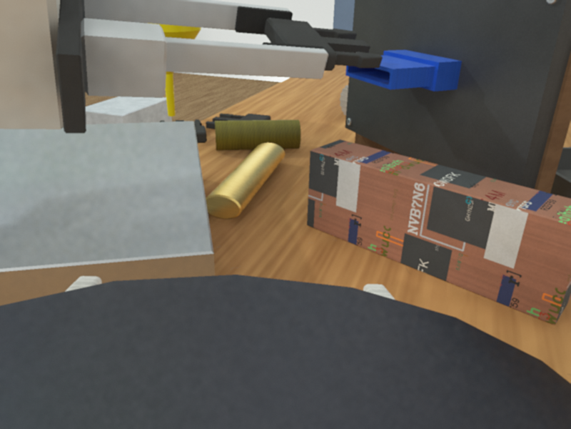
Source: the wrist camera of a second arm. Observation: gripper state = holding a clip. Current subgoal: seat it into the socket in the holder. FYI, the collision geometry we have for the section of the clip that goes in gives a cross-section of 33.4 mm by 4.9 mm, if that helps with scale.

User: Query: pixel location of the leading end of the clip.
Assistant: [366, 48]
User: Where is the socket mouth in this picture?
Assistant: [367, 72]
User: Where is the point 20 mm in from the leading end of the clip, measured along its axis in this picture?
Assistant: [325, 45]
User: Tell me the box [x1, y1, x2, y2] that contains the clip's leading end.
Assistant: [351, 30, 382, 68]
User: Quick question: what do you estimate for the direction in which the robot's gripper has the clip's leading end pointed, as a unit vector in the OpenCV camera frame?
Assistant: [0.93, -0.05, 0.35]
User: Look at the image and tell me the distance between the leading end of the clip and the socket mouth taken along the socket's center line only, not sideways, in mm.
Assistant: 4.4
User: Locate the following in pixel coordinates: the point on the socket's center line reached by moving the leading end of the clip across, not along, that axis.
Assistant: [359, 72]
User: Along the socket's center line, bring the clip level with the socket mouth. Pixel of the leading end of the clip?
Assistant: [374, 48]
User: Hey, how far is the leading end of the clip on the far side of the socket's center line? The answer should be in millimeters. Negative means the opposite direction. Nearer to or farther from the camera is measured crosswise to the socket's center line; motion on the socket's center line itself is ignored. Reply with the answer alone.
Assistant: -5.3
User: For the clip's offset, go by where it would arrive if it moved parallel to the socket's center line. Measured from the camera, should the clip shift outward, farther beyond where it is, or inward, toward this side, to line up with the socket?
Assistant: Outward
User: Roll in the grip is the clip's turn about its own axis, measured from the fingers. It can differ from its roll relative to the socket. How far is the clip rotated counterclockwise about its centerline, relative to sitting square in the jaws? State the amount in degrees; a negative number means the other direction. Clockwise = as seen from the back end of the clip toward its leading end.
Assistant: 0
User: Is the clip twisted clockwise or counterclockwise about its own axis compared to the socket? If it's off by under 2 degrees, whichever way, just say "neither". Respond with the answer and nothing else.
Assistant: Clockwise
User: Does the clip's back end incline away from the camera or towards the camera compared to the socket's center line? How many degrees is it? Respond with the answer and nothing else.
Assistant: 5 degrees away
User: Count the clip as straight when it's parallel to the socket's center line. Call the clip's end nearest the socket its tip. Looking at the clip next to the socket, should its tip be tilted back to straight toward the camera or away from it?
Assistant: Its tip should be tilted back away from the camera.
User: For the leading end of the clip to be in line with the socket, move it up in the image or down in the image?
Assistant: Down
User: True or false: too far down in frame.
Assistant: False
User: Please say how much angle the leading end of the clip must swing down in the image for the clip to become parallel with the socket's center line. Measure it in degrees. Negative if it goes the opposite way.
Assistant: -6
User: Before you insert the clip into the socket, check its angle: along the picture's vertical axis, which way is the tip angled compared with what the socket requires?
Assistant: Down
